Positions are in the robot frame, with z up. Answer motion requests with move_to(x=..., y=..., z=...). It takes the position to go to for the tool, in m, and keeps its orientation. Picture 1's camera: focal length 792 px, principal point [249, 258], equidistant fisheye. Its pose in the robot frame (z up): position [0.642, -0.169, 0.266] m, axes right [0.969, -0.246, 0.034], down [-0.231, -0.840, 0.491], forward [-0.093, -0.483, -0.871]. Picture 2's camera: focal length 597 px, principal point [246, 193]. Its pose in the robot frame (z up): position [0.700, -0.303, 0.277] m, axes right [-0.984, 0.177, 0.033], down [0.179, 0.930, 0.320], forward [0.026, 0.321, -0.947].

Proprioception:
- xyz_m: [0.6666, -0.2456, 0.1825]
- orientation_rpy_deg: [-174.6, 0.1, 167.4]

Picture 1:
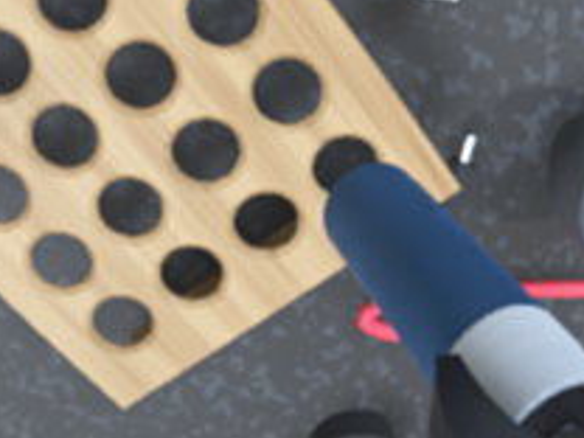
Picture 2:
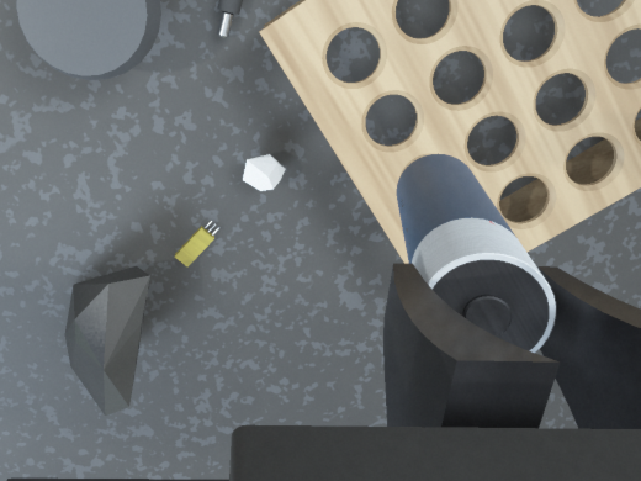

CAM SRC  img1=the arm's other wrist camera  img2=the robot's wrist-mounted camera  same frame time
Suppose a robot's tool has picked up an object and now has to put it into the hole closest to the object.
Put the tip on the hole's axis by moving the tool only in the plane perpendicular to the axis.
move_to(x=0.6561, y=-0.2453, z=0.1825)
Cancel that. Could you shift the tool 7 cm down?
move_to(x=0.6666, y=-0.2456, z=0.1125)
